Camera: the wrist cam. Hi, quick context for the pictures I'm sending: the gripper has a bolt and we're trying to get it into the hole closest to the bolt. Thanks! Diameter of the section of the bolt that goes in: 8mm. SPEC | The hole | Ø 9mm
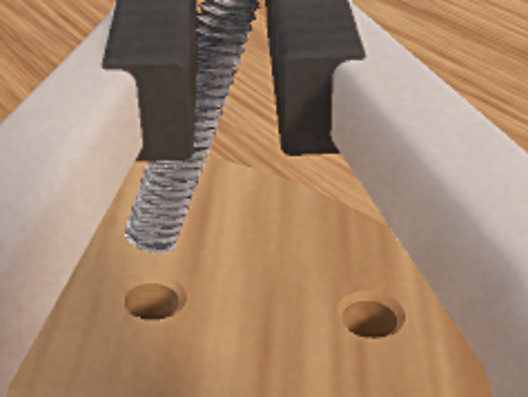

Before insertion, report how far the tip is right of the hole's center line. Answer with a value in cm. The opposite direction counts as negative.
-0.04
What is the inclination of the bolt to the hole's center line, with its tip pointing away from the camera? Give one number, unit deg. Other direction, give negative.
-9
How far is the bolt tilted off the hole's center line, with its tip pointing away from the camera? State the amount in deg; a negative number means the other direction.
-9
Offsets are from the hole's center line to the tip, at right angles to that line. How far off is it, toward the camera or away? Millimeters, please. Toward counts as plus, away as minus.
+5.2 mm
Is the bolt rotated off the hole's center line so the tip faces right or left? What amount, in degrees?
left, 16 degrees
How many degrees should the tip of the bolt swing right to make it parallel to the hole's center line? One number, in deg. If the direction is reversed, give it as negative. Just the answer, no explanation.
16
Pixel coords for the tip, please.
(149, 240)
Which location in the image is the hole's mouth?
(151, 296)
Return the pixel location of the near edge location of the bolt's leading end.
(150, 253)
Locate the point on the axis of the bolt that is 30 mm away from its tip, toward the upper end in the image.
(212, 53)
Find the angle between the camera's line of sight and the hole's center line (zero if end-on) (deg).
47 degrees
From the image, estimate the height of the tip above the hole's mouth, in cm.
1.63 cm
